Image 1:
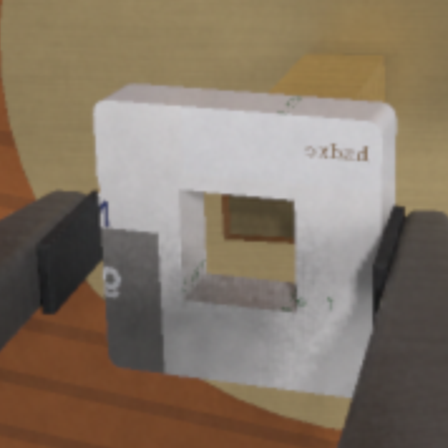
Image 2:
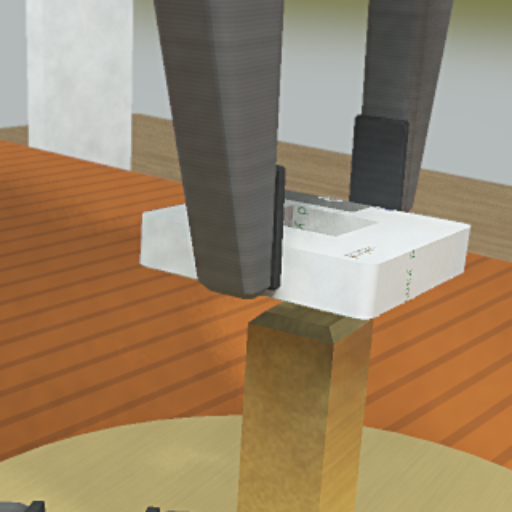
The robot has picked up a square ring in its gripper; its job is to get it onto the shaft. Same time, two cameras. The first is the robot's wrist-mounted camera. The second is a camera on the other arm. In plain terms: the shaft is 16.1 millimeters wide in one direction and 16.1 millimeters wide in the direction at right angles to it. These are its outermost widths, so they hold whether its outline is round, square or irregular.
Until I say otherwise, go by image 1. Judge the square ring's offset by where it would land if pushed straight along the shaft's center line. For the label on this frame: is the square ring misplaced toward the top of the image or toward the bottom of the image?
Bottom
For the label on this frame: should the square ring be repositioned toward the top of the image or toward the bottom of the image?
Top
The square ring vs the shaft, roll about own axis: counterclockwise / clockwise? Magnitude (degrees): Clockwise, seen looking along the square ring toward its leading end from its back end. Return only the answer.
1° clockwise
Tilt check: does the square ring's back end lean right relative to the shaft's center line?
no
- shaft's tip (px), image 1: [266, 199]
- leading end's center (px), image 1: [258, 226]
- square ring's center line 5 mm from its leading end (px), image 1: [246, 241]
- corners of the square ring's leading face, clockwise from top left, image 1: [121, 82], [396, 102], [394, 369], [135, 337]
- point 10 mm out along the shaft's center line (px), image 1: [246, 227]
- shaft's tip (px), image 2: [312, 309]
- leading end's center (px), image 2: [308, 268]
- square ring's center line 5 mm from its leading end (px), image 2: [311, 239]
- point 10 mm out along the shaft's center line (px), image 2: [317, 253]
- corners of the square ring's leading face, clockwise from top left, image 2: [134, 265], [265, 229], [466, 271], [367, 322]
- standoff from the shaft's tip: 7.3 mm
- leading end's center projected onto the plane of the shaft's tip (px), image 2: [305, 309]
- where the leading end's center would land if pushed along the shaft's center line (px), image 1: [273, 206]
